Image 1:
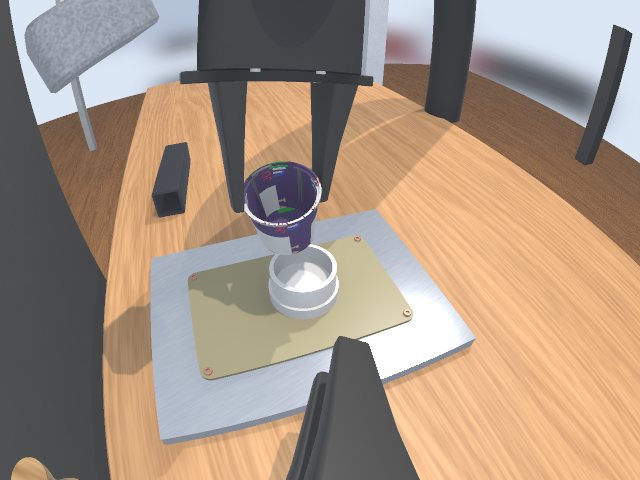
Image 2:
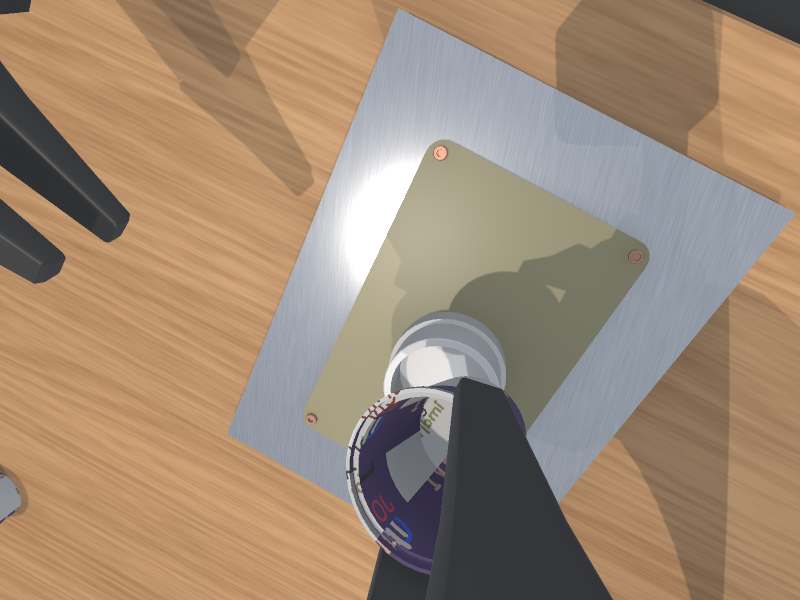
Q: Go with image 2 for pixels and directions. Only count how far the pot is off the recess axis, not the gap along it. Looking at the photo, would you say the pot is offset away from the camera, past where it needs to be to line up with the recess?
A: No
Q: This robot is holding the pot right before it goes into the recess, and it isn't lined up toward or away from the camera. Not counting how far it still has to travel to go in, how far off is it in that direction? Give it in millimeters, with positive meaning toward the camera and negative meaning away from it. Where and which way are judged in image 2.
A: +2.5 mm
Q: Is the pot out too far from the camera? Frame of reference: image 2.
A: No
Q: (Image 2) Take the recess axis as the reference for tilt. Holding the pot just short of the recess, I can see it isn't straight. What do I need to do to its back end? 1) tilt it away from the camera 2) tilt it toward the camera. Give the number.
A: 1
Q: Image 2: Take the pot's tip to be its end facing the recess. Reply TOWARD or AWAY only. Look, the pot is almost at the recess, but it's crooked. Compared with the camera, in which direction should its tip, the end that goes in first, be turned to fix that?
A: TOWARD
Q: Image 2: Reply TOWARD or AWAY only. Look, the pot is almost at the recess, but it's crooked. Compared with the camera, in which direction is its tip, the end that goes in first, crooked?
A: AWAY
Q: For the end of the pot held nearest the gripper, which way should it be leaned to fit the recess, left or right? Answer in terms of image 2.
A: right
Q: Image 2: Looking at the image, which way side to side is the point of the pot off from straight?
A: Right
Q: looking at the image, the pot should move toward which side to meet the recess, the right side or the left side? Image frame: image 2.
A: the left side
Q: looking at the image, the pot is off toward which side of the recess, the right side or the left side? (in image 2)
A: the right side
